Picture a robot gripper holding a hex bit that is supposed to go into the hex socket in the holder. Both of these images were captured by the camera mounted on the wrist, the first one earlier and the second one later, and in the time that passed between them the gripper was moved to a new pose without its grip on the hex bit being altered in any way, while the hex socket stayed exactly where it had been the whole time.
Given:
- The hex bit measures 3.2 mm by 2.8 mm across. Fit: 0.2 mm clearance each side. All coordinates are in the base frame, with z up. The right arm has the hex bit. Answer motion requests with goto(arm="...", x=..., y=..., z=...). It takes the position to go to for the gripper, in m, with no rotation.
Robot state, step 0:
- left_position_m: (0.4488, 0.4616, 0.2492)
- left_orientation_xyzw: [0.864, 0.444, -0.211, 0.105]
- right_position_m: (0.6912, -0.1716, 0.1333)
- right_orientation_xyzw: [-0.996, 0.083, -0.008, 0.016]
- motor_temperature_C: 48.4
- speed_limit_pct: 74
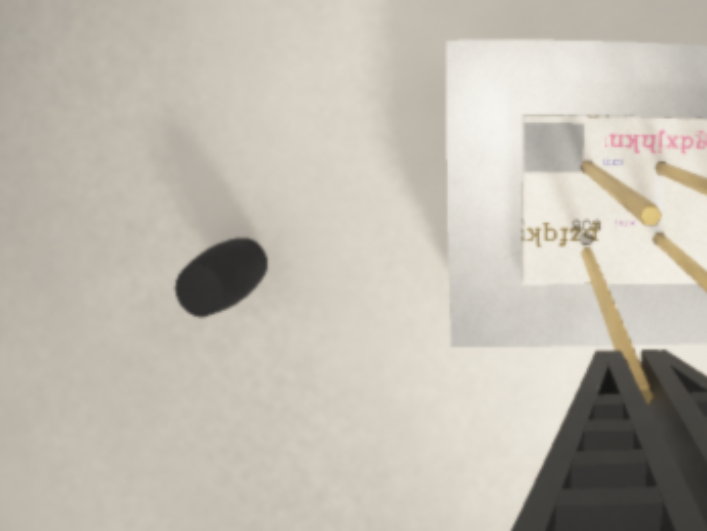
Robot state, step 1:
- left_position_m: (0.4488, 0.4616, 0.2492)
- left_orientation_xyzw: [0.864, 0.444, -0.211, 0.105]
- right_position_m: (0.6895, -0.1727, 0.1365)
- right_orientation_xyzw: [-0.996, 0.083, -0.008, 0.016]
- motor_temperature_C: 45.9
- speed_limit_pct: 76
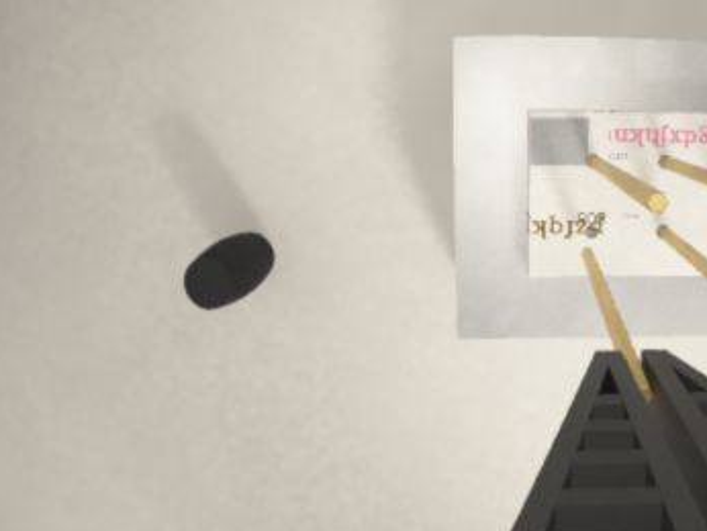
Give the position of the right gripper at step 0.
(0.6912, -0.1716, 0.1333)
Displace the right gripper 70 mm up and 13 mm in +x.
goto(arm="right", x=0.7025, y=-0.1727, z=0.2065)
